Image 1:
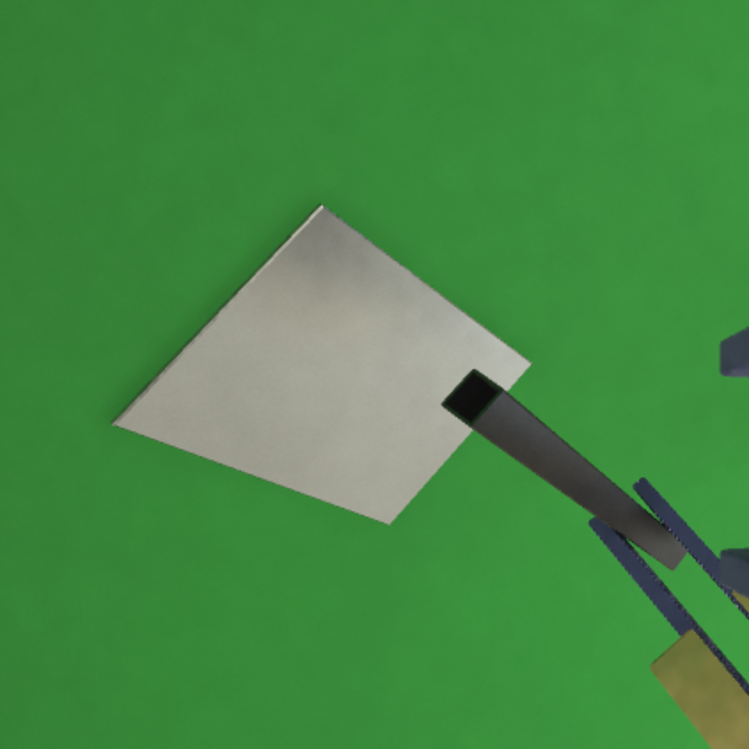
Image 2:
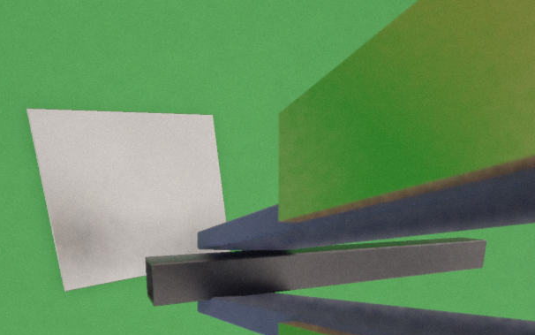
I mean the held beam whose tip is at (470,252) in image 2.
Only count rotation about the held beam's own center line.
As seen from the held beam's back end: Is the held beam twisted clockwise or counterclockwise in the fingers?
Clockwise
